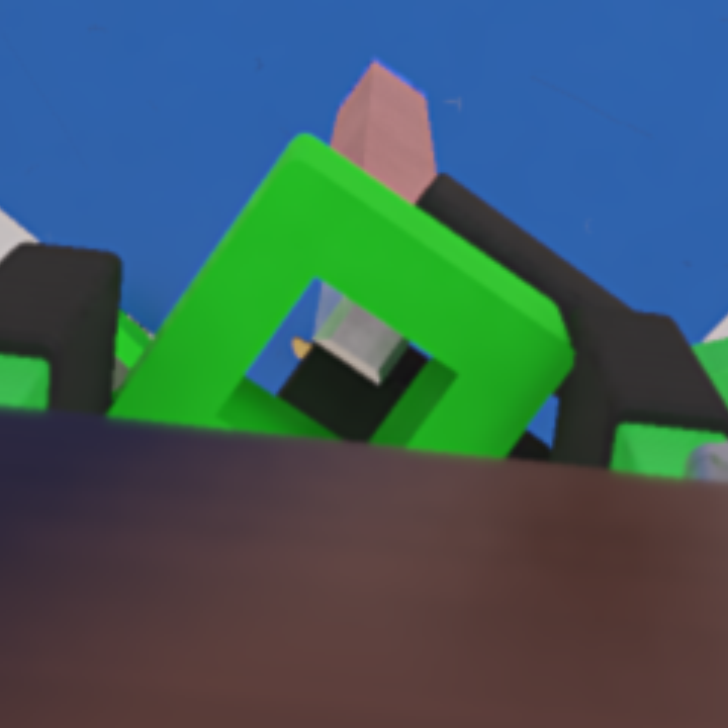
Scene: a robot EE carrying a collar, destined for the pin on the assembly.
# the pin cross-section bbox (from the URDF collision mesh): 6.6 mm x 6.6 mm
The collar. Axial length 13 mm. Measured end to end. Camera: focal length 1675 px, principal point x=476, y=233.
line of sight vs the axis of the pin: 15°
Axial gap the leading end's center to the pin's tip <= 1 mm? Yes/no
yes
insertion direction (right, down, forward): [-0.05, -0.21, 0.98]
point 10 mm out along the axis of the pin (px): x=368, y=368
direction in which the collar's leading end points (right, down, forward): [-0.05, -0.20, 0.98]
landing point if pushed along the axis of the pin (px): x=342, y=345
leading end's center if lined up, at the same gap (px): x=369, y=334
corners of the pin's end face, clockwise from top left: x=362, y=293, x=410, y=325, x=377, y=371, x=329, y=339
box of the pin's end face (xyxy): [329, 293, 410, 371]
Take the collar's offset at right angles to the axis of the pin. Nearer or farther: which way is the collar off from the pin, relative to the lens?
Farther
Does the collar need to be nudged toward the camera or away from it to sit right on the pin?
Toward it
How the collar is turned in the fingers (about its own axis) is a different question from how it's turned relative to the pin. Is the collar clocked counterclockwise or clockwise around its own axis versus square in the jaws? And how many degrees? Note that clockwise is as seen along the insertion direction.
29° clockwise
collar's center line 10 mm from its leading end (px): x=338, y=383
